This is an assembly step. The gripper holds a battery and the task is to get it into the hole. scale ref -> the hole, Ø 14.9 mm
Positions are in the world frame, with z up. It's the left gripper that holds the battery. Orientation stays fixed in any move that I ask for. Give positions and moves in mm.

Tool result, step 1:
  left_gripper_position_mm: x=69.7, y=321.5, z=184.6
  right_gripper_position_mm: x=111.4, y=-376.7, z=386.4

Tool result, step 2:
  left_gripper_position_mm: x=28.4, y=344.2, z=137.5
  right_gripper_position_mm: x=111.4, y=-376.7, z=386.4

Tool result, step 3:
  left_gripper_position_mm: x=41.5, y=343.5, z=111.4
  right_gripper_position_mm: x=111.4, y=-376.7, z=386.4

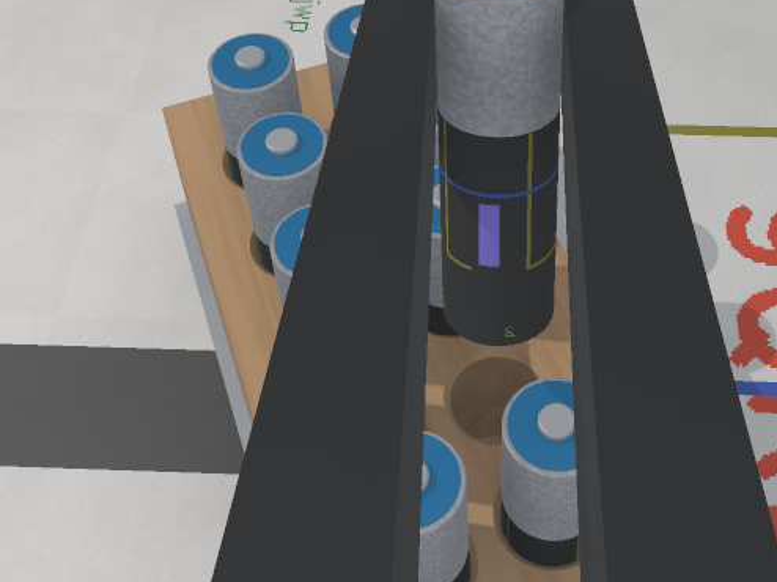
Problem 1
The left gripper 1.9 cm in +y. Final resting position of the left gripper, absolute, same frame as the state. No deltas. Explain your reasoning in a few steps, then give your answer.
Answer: Now at x=41.5, y=343.5, z=111.4
Move by x=0.0, y=19.0, z=0.0
x: 41.5 + 0.0 = 41.5
y: 343.5 + 19.0 = 362.5
z: 111.4 + 0.0 = 111.4
=> x=41.5, y=362.5, z=111.4
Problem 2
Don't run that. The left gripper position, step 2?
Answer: x=28.4, y=344.2, z=137.5
